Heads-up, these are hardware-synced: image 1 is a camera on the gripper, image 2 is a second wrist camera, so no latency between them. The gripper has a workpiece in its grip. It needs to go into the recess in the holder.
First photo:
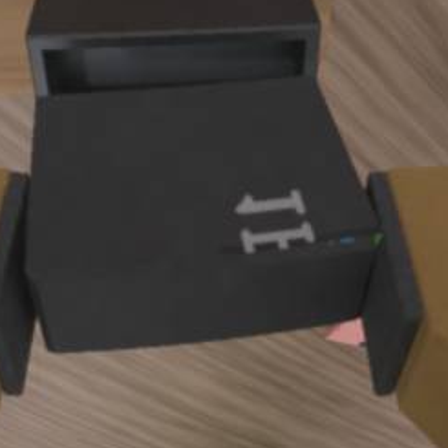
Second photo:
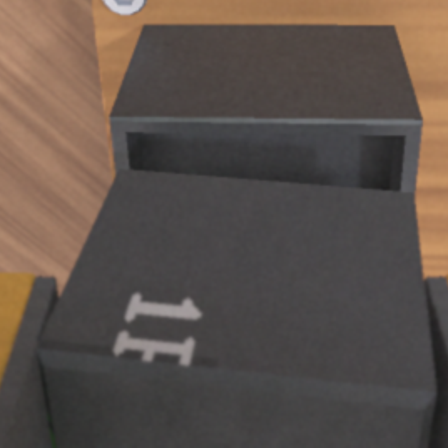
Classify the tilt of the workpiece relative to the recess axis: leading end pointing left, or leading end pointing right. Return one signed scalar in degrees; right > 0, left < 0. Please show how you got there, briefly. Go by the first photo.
Leading end at (177, 126)
20 mm back along its center line: (198, 250)
If it were straight, that would be at (182, 251)
The difference has a component of 16.5 px right
At about 9.83 px/mm, that's 16.5 / 9.83 = 1.7 mm
Its back end leans asin(1.7 / 20) = 5° that way, so its leading end points left
Answer: -5
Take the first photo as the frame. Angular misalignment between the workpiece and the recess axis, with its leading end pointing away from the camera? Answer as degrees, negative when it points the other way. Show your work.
If it were straight, the workpiece would be seen about 40° from end-on
It's seen about 41° from end-on
Its back end leans 41 - 40 = 1° away from the camera, so its leading end points toward the camera
Answer: -1
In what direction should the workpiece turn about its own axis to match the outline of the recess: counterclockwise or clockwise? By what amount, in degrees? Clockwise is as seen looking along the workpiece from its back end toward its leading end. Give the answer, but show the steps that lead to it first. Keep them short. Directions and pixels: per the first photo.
Across its leading end, its midline runs from (50, 135) to (300, 115)
Matched to the recess, that would run from (51, 137) to (300, 113)
So it's rolled about 1° clockwise
Answer: Counterclockwise, 1°
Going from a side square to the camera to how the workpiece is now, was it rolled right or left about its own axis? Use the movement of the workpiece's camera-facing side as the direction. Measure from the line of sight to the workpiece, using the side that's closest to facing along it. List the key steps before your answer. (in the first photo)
Across its leading end, its midline runs from (50, 135) to (300, 115)
Square to the camera, that would run from (53, 145) to (300, 104)
So it's rolled about 6° right
Answer: Right
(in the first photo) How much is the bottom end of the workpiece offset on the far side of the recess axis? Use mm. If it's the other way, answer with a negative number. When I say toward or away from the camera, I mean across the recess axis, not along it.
-0.2
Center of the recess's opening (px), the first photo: (175, 91)
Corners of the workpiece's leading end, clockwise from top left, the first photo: (44, 97), (304, 77), (296, 150), (56, 170)
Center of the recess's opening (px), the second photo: (264, 183)
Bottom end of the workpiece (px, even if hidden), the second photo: (263, 224)
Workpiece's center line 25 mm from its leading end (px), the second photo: (232, 410)
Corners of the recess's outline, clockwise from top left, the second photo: (125, 132), (405, 135), (396, 231), (135, 226)
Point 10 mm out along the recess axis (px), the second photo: (262, 237)
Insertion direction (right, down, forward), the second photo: [0.05, -0.45, 0.89]
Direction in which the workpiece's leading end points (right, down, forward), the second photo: [0.13, -0.45, 0.89]
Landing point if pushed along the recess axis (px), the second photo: (264, 184)
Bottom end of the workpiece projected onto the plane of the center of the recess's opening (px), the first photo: (175, 89)
